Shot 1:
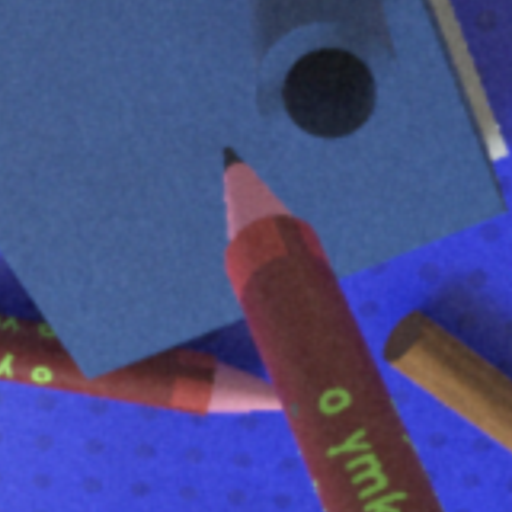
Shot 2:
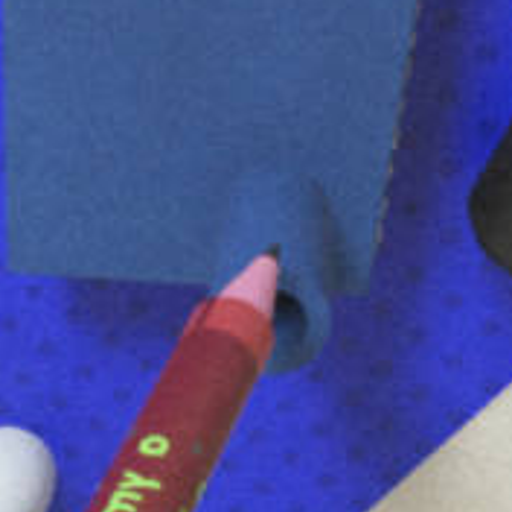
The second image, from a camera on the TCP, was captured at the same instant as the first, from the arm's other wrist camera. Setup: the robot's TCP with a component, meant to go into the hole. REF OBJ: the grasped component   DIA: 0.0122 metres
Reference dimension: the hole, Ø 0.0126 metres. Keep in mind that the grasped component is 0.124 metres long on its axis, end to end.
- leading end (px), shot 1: (227, 150)
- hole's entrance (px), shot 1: (329, 94)
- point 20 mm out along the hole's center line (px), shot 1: (342, 165)
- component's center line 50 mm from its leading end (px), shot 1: (342, 414)
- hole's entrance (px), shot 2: (267, 323)
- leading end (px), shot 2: (276, 246)
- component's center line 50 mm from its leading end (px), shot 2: (163, 465)
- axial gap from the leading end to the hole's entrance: 3.4 mm
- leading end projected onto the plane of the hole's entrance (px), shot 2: (276, 236)
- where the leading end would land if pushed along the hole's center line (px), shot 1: (226, 138)

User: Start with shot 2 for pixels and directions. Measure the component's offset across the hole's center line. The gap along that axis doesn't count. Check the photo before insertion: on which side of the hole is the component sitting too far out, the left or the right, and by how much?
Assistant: The right, 0.7 mm

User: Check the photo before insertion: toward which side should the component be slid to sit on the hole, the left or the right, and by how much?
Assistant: The left, 0.7 mm

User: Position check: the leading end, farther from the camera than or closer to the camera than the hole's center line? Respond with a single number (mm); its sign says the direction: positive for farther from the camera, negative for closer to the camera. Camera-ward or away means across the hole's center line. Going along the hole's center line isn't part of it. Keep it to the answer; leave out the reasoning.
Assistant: -15.1

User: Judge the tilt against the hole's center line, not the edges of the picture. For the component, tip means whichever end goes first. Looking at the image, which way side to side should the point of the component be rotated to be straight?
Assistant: Left

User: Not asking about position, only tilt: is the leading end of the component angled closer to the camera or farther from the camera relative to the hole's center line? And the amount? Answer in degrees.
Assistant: closer, 7°
